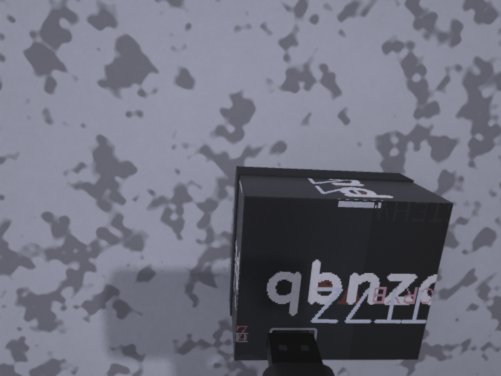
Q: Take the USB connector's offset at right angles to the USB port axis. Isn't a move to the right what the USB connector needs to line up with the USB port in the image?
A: Yes

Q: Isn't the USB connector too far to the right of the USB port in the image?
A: No

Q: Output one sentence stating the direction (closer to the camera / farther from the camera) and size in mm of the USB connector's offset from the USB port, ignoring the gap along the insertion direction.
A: The USB connector is 6 mm closer to the camera.

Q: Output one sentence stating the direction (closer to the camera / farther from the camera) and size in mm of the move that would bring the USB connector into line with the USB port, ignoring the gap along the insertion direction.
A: Move it 6 mm farther from the camera.

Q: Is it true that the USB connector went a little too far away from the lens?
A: No
